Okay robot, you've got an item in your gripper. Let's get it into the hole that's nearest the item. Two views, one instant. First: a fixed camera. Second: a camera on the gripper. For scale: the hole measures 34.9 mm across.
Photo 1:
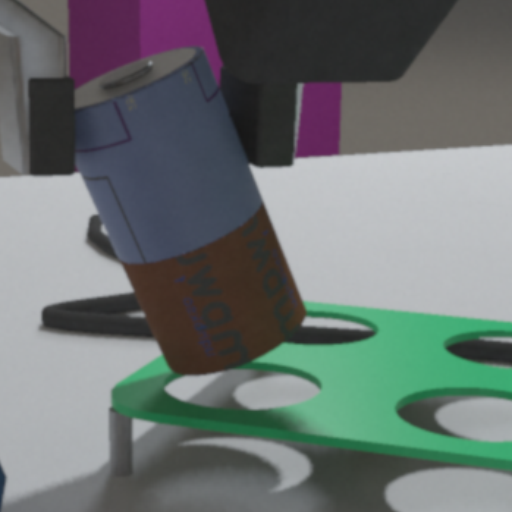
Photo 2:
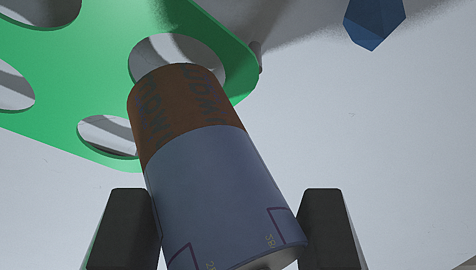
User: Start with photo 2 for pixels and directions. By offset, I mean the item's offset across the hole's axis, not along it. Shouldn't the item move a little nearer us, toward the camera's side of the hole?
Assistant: Yes
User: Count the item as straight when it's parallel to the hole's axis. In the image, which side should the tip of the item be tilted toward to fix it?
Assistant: Right
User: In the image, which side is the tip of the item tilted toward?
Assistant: Left
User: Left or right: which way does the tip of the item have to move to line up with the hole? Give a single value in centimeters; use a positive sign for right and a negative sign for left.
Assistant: -0.13
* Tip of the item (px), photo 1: (236, 336)
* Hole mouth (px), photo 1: (242, 383)
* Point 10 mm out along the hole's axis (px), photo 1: (243, 340)
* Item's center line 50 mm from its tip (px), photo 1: (148, 128)
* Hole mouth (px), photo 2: (177, 76)
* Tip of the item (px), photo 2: (176, 101)
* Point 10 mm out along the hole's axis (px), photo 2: (173, 95)
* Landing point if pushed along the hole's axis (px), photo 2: (179, 82)
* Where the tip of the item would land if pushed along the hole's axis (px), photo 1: (236, 379)
